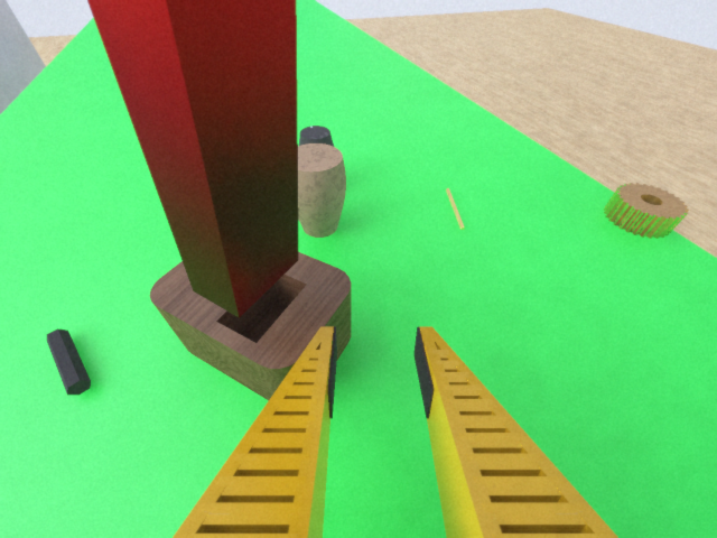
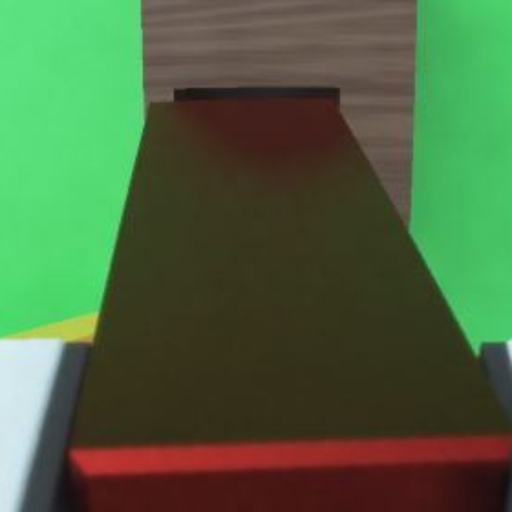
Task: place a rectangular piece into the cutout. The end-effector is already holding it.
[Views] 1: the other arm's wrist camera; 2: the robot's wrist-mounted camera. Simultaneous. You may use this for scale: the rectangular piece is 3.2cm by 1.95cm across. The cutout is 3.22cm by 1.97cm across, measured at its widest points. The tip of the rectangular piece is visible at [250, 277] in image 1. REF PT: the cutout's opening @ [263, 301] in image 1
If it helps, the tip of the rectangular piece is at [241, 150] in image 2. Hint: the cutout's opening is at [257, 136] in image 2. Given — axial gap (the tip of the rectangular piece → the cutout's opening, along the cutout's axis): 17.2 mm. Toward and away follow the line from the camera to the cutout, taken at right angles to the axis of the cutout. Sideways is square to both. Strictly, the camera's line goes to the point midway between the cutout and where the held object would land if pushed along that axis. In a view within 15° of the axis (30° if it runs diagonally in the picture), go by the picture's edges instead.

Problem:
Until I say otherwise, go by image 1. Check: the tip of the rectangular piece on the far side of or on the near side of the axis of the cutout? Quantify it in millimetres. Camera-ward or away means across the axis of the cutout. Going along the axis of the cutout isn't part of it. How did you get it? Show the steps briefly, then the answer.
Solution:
Tip at [250, 277], cutout at [263, 301]
Gap along the axis ≈ 17.2 mm
Pushed straight in, it lands at [259, 305]
Its miss has a component of 2.5 px to the near side
Scale that way ≈ 1.92 px/mm
Offset = 2.5 / 1.92 = 1.3 mm
=> 1.3 mm to the near side
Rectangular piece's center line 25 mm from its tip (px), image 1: [240, 221]
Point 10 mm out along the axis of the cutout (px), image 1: [258, 285]
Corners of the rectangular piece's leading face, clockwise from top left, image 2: [157, 107], [324, 103], [323, 194], [160, 198]
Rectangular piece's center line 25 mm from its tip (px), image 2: [246, 190]
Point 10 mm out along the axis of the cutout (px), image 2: [255, 144]
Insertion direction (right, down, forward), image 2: [0.00, -0.46, 0.89]
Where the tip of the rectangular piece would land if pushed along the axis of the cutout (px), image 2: [245, 136]
